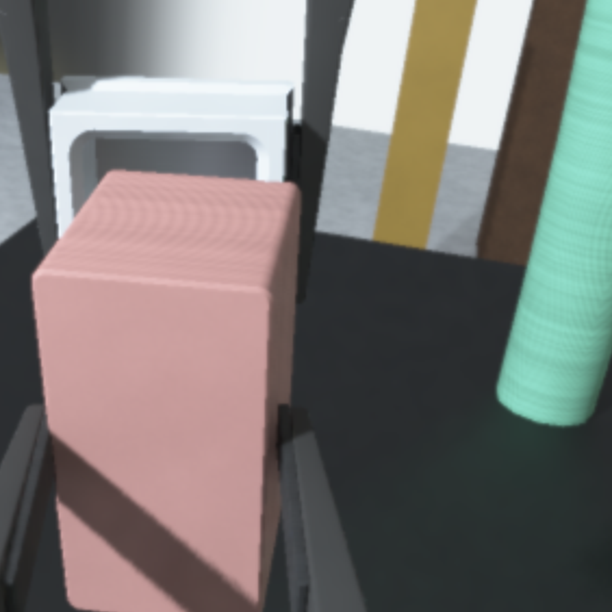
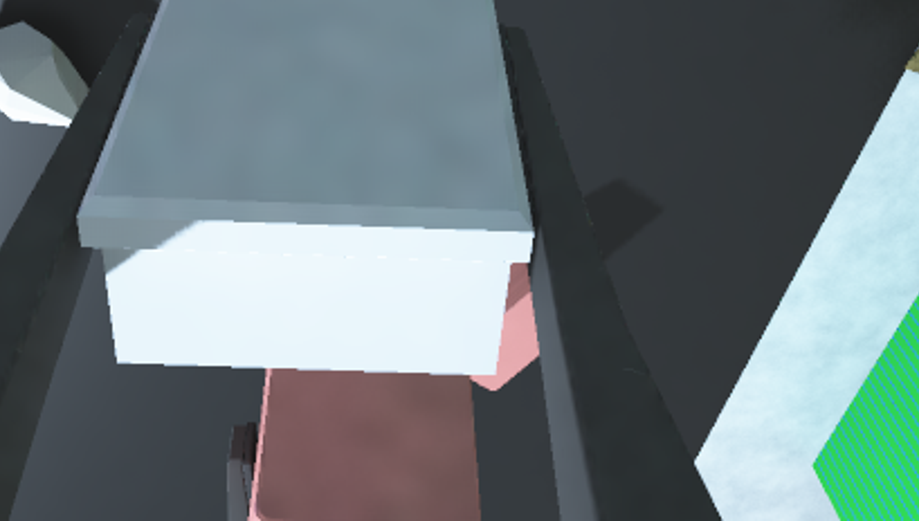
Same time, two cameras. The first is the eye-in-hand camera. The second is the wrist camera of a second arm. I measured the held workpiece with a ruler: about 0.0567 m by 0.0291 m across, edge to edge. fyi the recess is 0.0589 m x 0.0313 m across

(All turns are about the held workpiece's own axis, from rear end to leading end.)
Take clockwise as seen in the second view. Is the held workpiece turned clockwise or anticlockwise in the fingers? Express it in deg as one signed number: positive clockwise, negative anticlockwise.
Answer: +1

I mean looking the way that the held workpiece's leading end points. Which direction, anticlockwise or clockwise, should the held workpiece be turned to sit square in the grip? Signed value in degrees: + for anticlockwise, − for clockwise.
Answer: -1
